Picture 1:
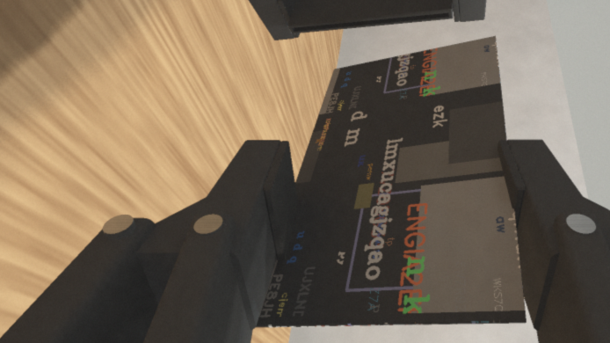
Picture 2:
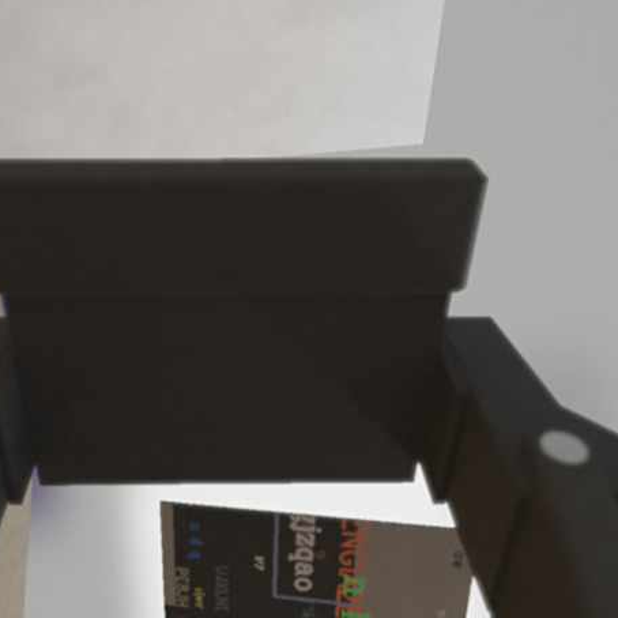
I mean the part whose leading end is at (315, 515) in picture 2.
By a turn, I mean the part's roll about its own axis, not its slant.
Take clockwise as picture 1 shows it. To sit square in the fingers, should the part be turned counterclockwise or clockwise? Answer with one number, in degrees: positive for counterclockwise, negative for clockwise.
-18

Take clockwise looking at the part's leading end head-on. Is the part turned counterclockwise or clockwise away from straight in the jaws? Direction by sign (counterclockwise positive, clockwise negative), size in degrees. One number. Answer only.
-18

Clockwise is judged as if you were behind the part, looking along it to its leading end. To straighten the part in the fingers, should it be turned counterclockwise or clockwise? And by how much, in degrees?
Clockwise, 18°
